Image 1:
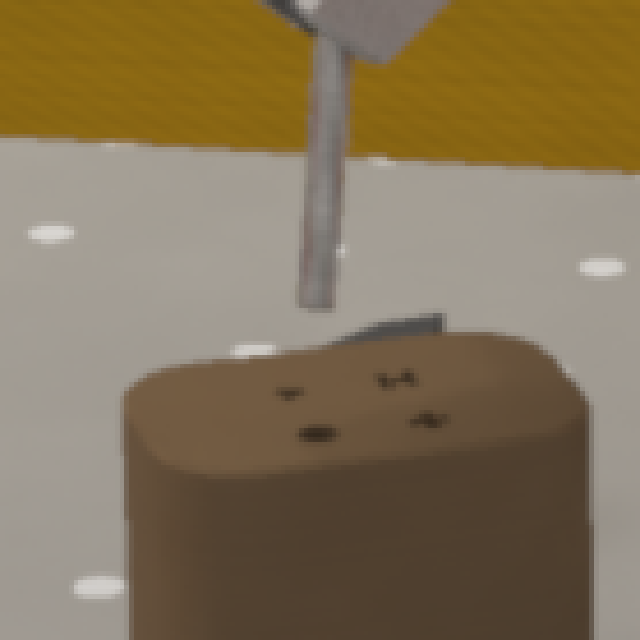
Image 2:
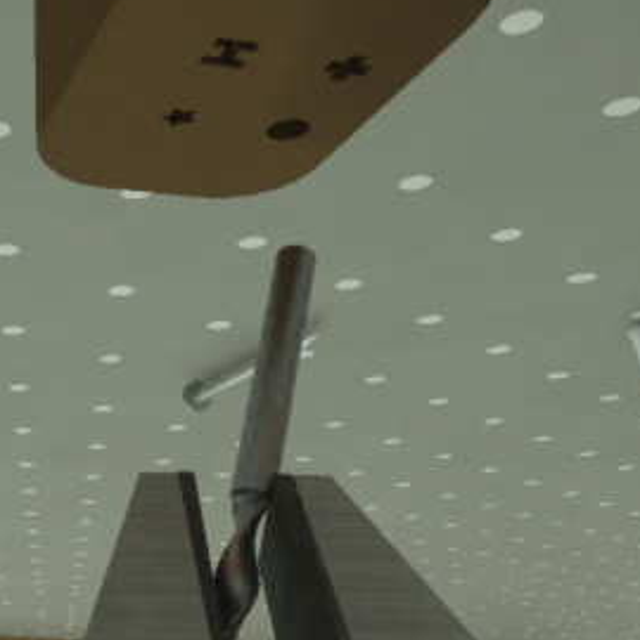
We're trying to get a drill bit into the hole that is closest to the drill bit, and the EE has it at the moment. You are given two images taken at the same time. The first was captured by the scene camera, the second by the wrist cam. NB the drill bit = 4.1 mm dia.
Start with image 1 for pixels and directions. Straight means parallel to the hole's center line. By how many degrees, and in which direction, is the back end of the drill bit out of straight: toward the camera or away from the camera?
20°, away from the camera

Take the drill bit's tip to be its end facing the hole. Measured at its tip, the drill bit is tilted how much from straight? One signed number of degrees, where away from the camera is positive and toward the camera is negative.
-20°

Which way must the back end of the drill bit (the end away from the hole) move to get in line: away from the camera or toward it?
Toward it

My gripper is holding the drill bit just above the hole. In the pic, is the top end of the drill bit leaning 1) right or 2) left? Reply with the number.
1
